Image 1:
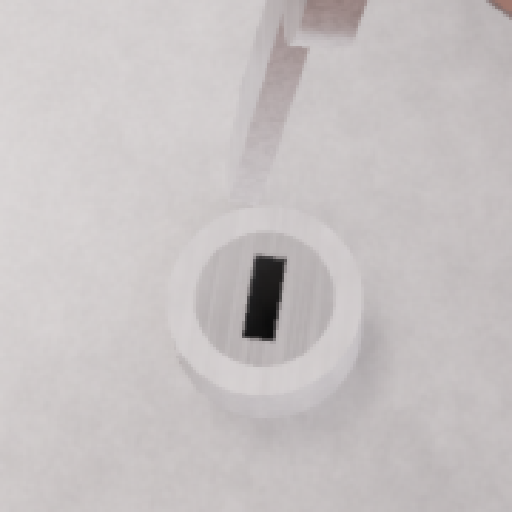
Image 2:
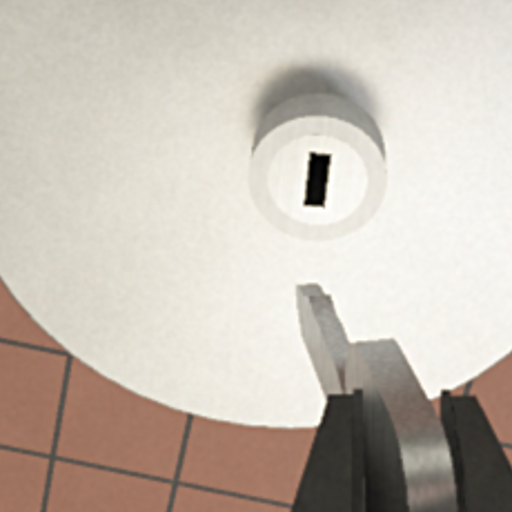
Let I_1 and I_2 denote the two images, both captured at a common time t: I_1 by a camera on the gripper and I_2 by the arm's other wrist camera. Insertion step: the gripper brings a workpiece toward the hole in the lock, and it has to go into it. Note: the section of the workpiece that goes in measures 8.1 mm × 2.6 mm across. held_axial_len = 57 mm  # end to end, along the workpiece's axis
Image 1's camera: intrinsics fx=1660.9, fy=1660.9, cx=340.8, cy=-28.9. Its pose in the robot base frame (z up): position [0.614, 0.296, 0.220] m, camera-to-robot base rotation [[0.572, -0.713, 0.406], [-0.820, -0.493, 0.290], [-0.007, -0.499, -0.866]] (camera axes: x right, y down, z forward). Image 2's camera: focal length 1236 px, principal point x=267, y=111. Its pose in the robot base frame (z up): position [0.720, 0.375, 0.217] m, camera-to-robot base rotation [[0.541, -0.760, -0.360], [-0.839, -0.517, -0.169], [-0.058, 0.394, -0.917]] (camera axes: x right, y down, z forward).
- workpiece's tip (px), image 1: x=239, y=179
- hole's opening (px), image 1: x=264, y=297
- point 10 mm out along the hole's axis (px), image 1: x=259, y=263
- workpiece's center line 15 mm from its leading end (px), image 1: x=268, y=81
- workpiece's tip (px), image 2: x=306, y=292
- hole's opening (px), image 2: x=317, y=180
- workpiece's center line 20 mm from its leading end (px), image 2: x=338, y=369
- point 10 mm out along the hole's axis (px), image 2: x=315, y=213
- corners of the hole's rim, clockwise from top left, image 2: x=308, y=151, x=332, y=153, x=325, y=208, x=302, y=206
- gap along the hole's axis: 30.3 mm
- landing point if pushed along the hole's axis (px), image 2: x=312, y=179
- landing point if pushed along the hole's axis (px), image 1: x=257, y=297

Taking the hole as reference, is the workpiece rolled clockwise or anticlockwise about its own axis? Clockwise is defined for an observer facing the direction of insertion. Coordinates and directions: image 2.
anticlockwise

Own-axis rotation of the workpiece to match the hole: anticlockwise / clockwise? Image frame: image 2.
clockwise

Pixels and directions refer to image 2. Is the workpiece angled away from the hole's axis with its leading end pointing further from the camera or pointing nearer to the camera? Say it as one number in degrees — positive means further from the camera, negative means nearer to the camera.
8

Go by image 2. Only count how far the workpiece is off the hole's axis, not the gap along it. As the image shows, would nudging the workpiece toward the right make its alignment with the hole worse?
No

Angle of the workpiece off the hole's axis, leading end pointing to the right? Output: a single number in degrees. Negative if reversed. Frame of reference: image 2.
-11

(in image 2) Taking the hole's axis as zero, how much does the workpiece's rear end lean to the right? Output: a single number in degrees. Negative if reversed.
11
